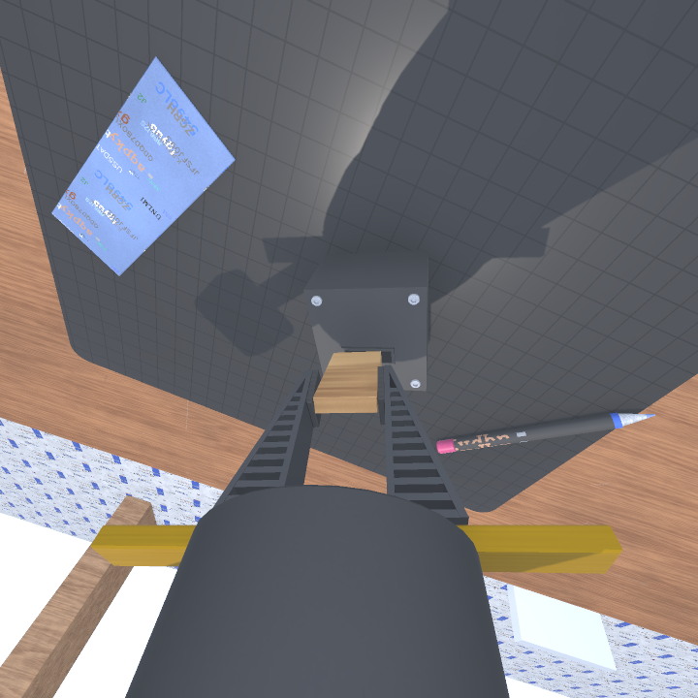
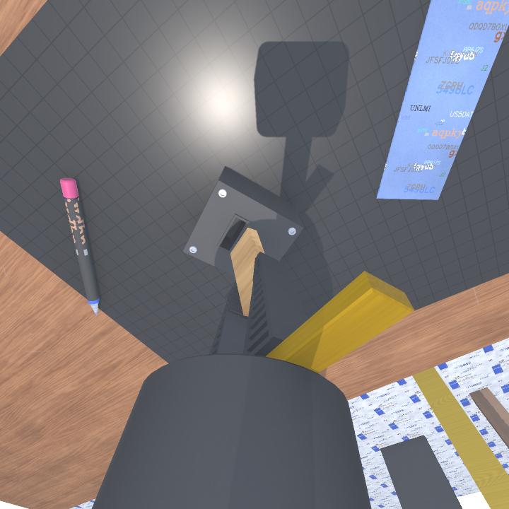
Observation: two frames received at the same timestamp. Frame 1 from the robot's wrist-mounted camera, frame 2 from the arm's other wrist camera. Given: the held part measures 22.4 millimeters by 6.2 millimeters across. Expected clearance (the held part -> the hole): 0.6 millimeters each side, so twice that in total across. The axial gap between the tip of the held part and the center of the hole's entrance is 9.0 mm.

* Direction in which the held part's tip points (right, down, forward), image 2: [-0.21, -0.69, 0.69]
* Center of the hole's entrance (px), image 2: [232, 234]
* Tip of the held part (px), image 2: [243, 242]
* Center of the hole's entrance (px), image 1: [368, 356]
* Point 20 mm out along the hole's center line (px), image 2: [230, 250]
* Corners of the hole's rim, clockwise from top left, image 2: [236, 217], [246, 222], [229, 250], [219, 246]
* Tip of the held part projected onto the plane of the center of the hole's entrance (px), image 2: [243, 235]
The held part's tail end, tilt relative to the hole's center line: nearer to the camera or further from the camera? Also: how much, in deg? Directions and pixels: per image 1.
Nearer, 18.9°
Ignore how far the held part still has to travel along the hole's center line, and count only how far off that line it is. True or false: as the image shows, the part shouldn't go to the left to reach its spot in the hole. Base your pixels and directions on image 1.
True
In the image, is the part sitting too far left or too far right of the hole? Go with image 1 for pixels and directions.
Left
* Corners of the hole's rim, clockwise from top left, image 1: [344, 350], [391, 351], [391, 363], [346, 361]
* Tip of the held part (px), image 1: [357, 358]
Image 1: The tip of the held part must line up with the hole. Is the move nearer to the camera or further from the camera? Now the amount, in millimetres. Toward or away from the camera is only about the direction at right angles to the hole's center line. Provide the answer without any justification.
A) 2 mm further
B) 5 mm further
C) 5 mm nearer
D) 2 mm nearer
B
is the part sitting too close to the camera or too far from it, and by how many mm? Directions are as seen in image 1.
too close to the camera, 5 mm
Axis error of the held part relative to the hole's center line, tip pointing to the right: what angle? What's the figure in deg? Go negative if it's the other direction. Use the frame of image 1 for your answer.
-0.7
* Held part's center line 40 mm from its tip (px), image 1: [347, 397]
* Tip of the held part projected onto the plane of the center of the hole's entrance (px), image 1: [360, 346]
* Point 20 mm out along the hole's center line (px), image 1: [361, 384]
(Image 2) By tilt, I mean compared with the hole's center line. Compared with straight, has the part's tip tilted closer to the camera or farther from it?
Closer to the camera.
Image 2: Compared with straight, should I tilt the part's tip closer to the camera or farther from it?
Farther from the camera.
